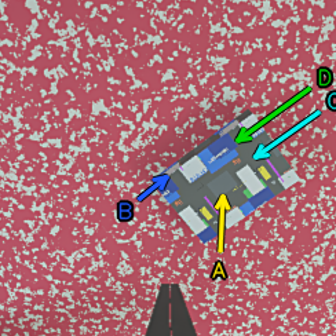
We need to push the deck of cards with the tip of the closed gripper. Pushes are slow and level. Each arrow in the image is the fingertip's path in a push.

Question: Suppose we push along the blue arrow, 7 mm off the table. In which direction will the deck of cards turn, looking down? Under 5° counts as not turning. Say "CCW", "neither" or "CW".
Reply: CW
